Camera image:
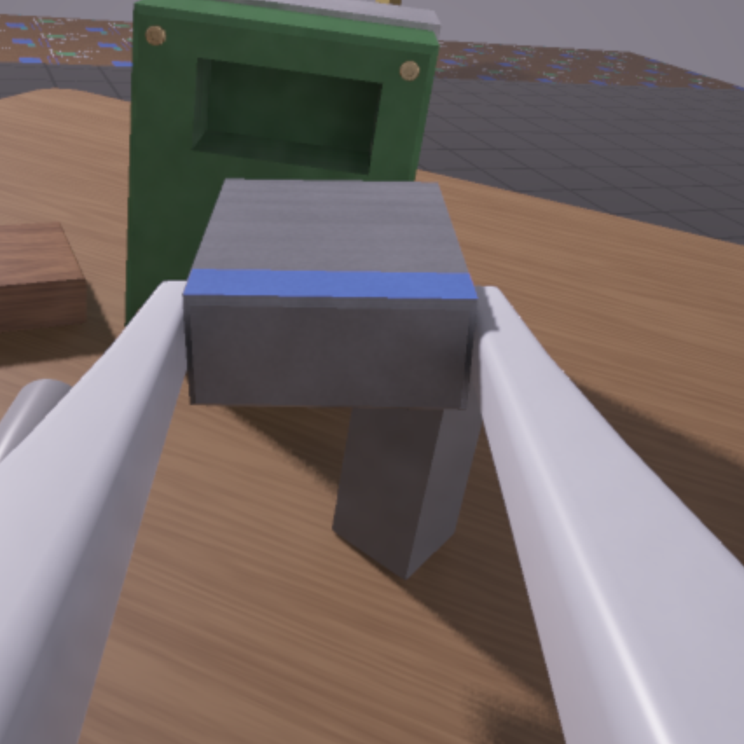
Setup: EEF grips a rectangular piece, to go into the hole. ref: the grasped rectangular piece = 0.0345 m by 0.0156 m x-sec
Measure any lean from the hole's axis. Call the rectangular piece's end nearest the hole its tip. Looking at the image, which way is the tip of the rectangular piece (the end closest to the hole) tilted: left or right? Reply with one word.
left
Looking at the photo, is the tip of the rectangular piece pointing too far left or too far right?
It's pointing too far left.
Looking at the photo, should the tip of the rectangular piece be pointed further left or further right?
It should be pointed further right.
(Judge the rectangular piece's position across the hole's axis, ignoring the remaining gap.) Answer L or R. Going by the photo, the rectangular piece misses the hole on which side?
R
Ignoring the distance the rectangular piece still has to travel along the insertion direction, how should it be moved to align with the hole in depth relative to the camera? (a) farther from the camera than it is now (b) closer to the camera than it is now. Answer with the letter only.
b
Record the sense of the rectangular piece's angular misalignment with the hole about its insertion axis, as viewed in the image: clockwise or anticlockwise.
anticlockwise
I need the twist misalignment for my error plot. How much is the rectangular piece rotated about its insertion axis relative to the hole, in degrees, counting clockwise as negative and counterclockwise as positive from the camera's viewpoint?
7°
